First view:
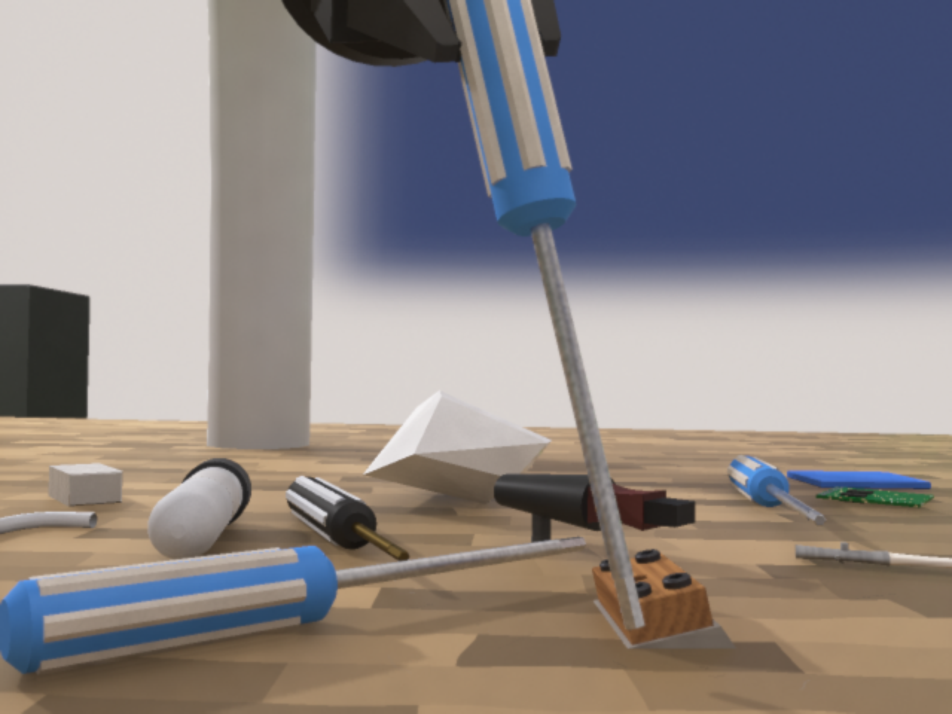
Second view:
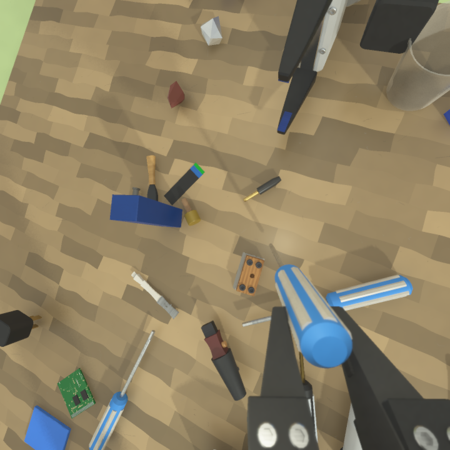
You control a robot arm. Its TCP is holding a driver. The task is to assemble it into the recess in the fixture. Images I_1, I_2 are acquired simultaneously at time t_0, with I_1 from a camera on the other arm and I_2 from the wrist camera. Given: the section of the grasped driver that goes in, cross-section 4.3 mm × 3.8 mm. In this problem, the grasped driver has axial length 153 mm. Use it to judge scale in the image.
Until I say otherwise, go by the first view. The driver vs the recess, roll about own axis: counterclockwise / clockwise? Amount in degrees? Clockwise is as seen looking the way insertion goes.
Hard to tell from this view: somewhere between 30 degrees clockwise and 2 degrees counterclockwise. A closer look or another angle would help.
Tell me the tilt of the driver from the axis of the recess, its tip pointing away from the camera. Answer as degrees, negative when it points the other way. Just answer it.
-9
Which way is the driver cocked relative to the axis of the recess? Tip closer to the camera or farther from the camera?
Closer
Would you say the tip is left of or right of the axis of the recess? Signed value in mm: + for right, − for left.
-2.8
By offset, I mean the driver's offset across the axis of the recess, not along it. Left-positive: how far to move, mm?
-2.8 mm
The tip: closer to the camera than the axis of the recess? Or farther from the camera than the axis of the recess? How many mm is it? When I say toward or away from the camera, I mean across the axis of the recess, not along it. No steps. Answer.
36.1 mm closer
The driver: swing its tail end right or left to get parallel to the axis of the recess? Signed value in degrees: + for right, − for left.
1
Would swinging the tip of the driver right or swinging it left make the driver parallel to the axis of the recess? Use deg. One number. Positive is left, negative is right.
1
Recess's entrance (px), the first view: (637, 578)
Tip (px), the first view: (635, 627)
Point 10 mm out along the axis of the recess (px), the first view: (628, 537)
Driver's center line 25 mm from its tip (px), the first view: (605, 503)
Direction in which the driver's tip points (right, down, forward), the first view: [0.21, 0.96, -0.16]
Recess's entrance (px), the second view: (252, 275)
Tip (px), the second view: (270, 245)
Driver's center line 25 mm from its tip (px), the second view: (274, 251)
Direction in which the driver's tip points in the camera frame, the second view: [0.08, -0.14, 0.99]
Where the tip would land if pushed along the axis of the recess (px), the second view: (270, 245)
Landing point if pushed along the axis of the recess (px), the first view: (635, 629)
